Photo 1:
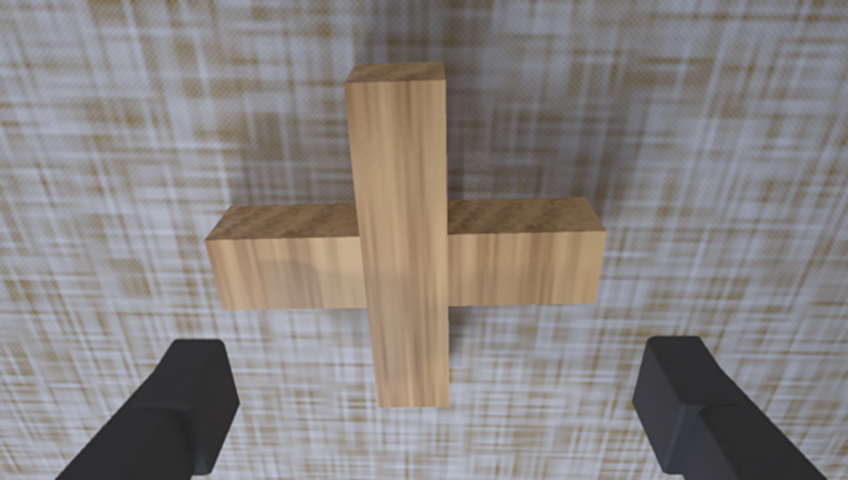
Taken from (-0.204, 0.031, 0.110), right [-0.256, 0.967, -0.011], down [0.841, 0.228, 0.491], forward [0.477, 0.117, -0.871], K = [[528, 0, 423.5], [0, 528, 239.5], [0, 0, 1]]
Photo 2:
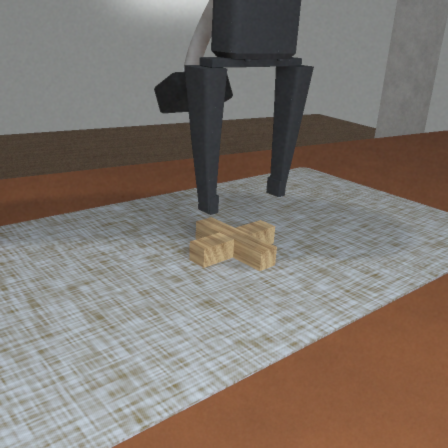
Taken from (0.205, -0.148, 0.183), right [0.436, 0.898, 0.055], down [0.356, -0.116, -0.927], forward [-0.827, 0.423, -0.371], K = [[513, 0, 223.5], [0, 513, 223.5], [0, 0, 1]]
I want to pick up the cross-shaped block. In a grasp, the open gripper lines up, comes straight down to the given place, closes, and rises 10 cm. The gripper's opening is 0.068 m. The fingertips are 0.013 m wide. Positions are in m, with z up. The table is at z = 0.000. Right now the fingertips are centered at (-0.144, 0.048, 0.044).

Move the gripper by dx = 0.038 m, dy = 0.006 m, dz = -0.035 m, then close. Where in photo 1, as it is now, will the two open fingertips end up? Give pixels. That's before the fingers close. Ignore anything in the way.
(286, 385) and (546, 384)

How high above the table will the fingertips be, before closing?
0.008 m

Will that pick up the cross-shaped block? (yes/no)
yes
